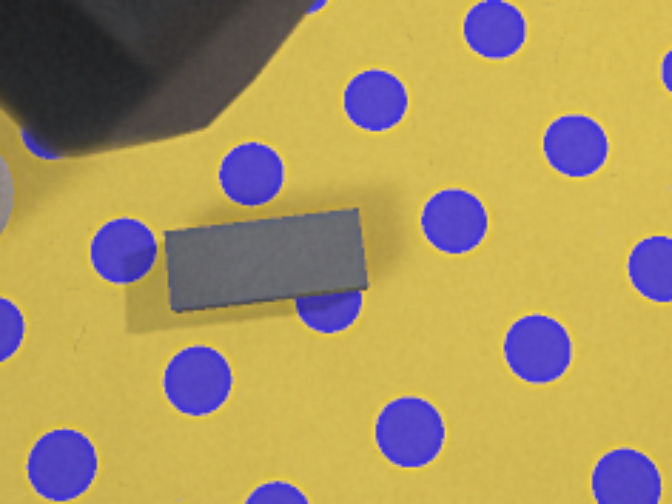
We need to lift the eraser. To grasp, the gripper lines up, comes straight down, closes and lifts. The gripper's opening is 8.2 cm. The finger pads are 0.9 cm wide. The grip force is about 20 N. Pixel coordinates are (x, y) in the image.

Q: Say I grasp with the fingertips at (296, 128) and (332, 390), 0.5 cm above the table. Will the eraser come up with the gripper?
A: Yes.
